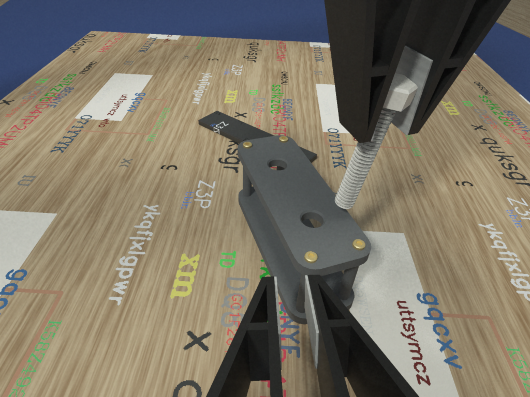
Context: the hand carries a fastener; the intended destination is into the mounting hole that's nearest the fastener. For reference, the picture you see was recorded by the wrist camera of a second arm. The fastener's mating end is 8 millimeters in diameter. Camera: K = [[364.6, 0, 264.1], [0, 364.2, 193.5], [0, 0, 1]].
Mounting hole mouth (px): (312, 218)
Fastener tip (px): (343, 202)
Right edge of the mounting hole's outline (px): (323, 220)
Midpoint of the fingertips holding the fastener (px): (378, 127)
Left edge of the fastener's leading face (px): (334, 199)
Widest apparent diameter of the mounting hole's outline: 22 px
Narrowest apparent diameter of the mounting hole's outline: 15 px
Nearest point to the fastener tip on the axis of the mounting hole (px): (314, 206)
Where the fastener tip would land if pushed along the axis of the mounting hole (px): (340, 214)
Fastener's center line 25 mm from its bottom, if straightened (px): (356, 150)
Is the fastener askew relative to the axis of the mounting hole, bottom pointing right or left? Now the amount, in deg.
7 degrees left
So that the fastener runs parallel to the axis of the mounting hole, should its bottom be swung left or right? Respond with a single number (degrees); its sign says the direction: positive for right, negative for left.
7
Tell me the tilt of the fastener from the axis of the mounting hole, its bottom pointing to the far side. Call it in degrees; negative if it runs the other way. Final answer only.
1
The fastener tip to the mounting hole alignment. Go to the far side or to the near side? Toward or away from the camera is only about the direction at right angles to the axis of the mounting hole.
Near side
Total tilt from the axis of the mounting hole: 7 degrees
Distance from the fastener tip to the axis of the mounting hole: 12 mm
